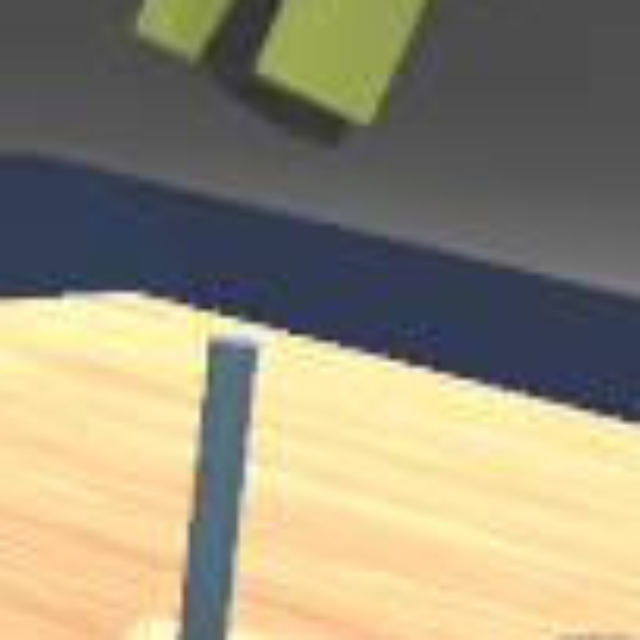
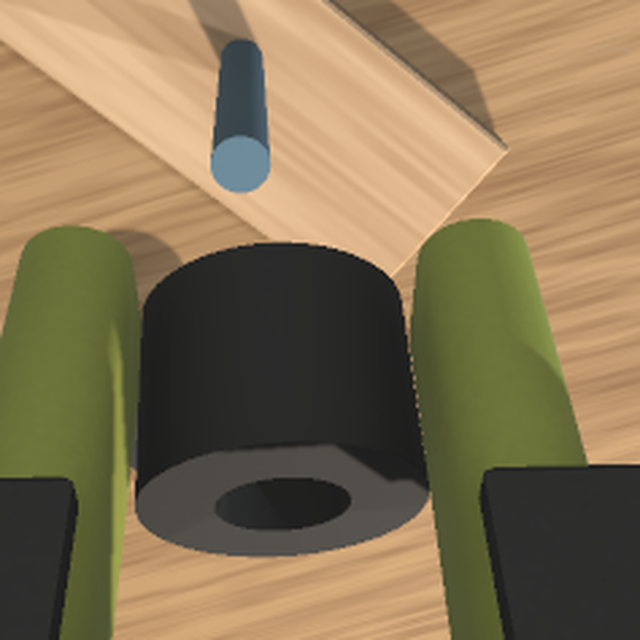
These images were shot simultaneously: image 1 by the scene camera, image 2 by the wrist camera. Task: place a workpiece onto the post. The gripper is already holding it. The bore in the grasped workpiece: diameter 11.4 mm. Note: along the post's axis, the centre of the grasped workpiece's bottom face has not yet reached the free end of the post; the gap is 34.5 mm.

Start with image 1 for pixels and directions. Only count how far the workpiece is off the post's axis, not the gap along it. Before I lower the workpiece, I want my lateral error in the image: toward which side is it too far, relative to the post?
The right.

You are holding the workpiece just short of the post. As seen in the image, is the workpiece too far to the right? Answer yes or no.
Yes

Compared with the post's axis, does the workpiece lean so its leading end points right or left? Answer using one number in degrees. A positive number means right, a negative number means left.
-25

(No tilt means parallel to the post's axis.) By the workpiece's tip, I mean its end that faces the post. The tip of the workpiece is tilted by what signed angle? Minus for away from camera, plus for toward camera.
+19°

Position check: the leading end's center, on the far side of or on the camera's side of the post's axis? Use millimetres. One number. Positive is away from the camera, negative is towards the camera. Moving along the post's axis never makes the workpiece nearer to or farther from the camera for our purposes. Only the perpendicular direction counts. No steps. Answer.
+4

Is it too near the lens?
No
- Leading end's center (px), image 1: [266, 102]
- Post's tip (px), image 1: [234, 338]
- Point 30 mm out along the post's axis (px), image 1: [255, 136]
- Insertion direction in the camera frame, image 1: [-0.10, 0.95, 0.31]
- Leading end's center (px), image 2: [272, 315]
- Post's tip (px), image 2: [240, 165]
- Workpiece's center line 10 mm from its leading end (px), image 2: [278, 413]
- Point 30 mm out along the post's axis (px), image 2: [239, 265]
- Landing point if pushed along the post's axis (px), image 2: [265, 188]
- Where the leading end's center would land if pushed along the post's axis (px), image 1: [241, 334]
